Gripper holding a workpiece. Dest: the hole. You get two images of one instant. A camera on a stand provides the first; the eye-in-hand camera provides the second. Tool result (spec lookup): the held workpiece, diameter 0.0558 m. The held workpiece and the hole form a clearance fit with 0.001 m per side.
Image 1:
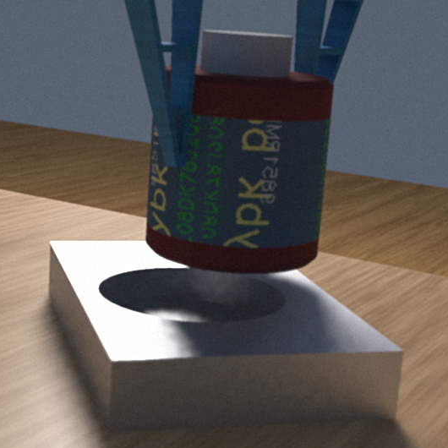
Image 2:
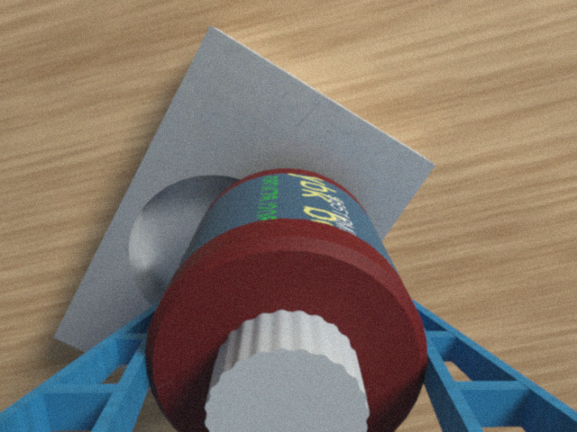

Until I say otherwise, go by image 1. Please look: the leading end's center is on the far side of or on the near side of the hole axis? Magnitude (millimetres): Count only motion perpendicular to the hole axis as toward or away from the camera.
20.8 mm to the far side

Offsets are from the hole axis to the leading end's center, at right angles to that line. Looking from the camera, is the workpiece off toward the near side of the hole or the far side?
Far side

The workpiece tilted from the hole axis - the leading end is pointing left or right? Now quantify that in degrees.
0°

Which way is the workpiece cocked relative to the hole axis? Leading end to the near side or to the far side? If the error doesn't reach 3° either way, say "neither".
neither

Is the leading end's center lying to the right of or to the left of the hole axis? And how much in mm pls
11.3 mm right
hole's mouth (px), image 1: (191, 292)
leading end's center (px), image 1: (230, 252)
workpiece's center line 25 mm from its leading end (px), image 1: (236, 176)
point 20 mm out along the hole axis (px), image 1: (196, 228)
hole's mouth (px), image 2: (216, 259)
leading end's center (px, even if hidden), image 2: (286, 254)
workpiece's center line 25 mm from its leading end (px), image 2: (286, 292)
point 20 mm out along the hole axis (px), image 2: (206, 287)
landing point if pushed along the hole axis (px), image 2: (285, 244)
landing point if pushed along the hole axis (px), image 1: (228, 276)

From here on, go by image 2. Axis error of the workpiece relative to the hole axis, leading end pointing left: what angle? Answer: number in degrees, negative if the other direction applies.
0
